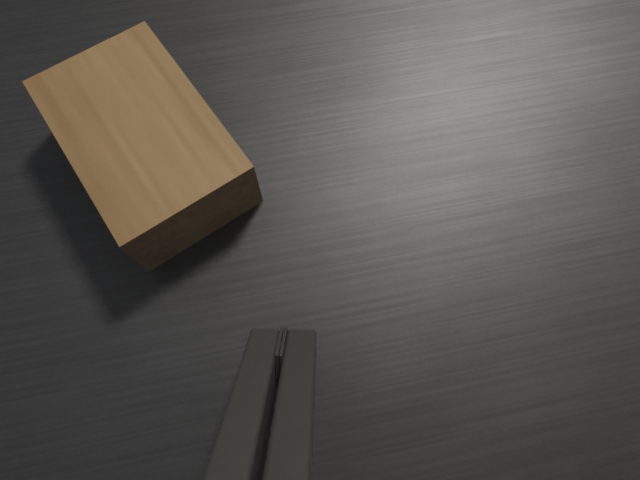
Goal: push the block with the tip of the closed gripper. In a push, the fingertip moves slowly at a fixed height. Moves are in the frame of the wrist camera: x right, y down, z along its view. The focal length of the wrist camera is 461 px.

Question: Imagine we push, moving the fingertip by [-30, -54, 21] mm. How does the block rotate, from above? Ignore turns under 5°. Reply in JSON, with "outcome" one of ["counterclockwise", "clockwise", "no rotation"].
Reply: {"outcome": "counterclockwise"}
